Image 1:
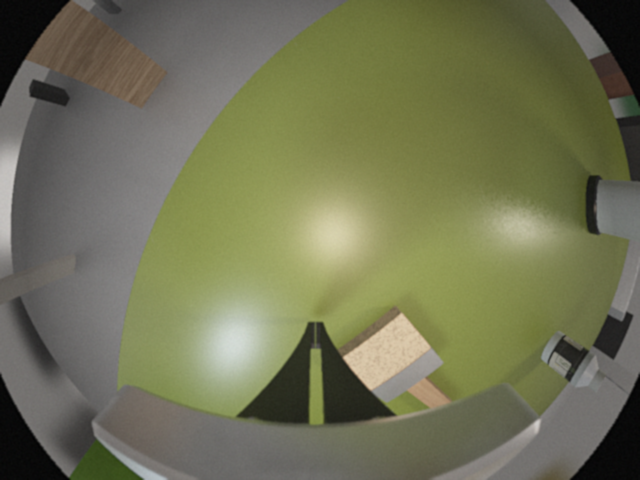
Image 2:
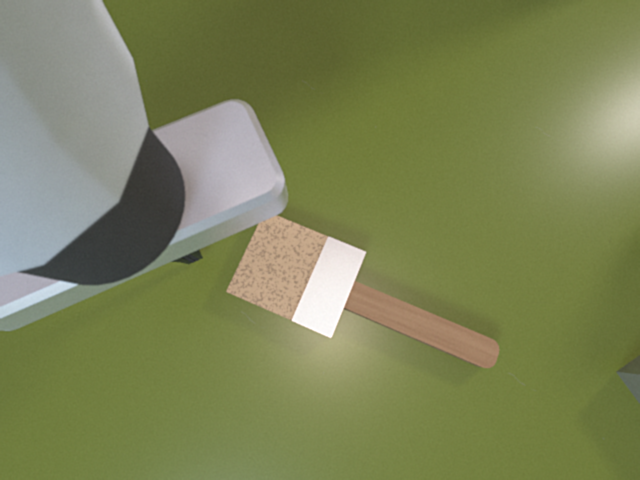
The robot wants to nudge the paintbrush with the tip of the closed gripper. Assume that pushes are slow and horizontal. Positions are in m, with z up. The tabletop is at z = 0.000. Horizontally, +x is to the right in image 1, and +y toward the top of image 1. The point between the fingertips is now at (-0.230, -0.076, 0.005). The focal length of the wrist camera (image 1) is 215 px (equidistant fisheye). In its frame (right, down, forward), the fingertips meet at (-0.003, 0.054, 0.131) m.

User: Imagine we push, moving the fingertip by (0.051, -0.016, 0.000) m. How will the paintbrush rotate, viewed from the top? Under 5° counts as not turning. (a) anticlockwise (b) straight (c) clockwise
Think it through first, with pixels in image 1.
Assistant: The push goes from (315, 323) to (388, 339).
In image 1, it goes mostly right.
The center of mass is at (409, 376).
The push's line passes above the center of mass.
Pushing right, above the center of mass, turns it clockwise.
Answer: c

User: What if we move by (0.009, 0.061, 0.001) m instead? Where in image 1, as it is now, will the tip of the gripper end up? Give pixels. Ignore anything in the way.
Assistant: (331, 229)

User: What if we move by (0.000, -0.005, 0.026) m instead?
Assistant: (315, 354)

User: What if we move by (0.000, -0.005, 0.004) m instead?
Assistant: (315, 333)

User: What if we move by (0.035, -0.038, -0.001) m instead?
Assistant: (363, 362)

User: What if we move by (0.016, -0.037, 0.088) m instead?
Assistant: (354, 478)
